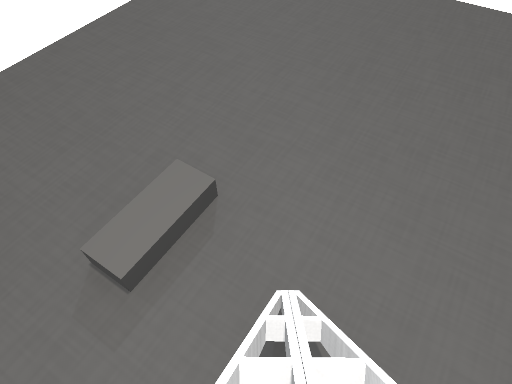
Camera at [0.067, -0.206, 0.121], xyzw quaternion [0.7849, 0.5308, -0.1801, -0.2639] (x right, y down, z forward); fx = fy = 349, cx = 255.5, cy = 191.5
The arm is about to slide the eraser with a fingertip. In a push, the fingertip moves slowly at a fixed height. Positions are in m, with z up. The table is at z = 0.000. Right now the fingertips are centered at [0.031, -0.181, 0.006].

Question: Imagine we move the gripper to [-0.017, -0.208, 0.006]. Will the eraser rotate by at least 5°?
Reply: Yes.

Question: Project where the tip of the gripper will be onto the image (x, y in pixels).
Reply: [173, 212]

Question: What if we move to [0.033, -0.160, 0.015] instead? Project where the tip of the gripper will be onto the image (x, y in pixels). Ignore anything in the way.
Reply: [350, 267]
